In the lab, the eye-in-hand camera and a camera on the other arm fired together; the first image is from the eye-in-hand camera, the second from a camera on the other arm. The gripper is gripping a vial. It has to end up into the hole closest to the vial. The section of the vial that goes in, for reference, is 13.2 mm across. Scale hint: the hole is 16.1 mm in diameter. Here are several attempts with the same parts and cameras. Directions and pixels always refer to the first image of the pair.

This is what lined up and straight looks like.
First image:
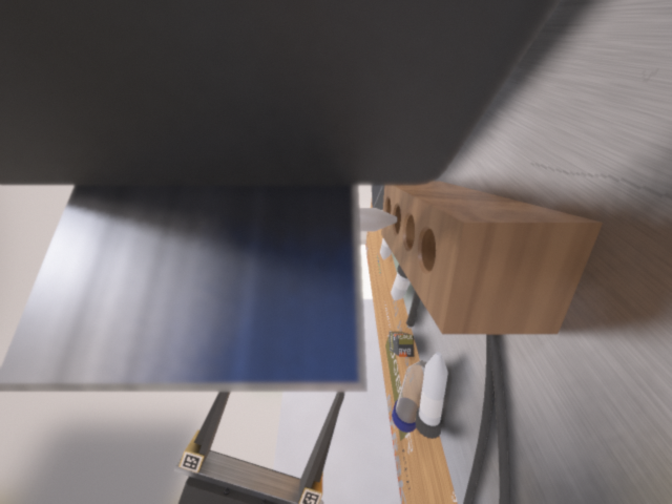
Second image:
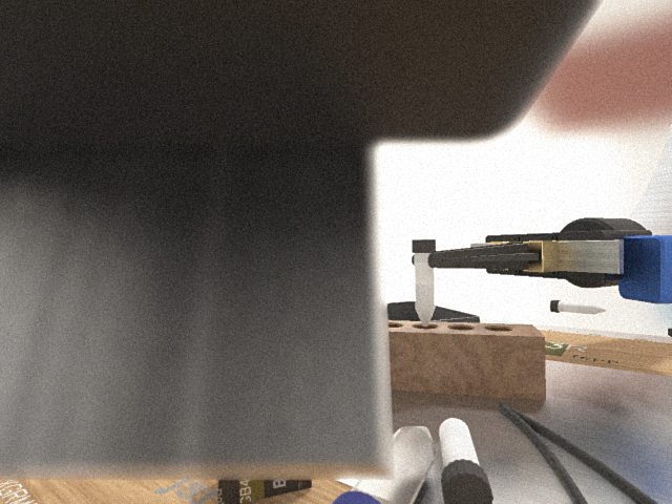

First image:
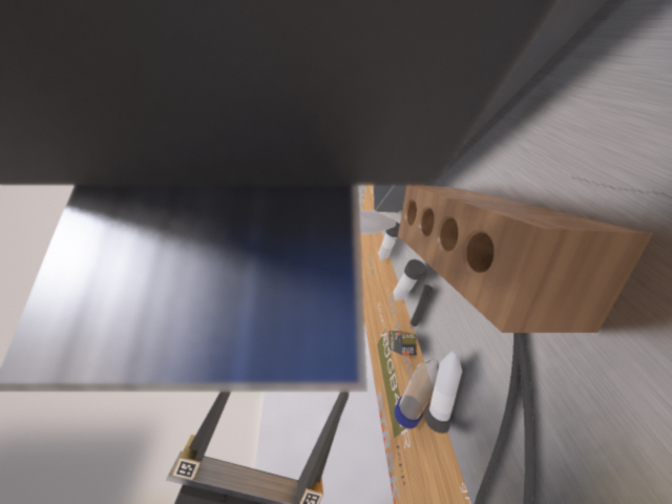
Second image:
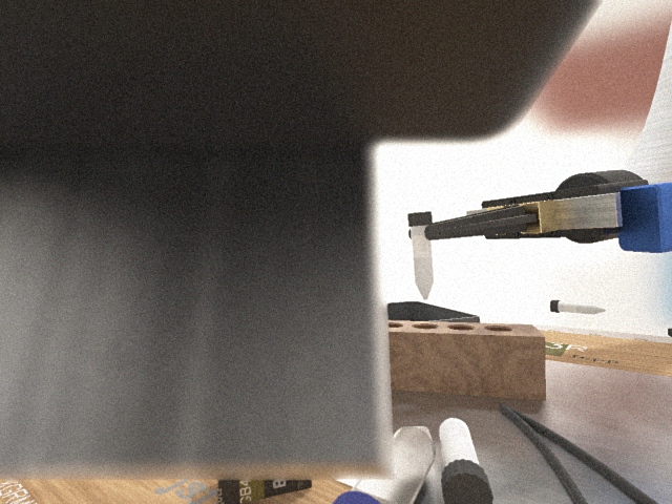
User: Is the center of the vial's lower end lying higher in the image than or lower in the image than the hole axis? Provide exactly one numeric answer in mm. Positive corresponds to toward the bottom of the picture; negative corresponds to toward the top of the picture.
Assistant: 1.7
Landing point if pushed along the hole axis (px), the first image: x=425, y=225
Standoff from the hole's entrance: 18.2 mm

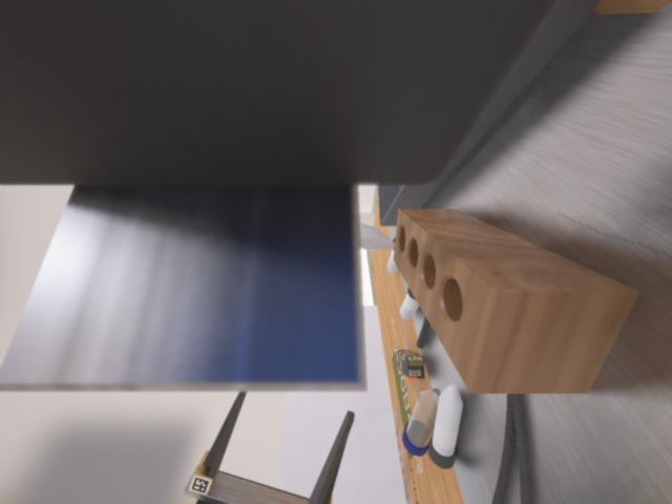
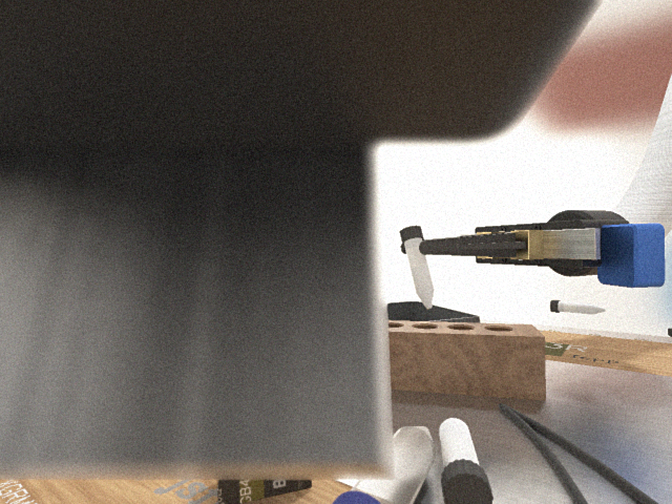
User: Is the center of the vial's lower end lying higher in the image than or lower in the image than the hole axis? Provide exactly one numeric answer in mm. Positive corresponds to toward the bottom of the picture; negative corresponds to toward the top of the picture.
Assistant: -3.7
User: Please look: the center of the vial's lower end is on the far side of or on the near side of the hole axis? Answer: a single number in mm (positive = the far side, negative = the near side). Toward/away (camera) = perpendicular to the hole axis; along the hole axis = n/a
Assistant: -4.2
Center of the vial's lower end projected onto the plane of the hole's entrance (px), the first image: x=415, y=246
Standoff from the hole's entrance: 11.3 mm
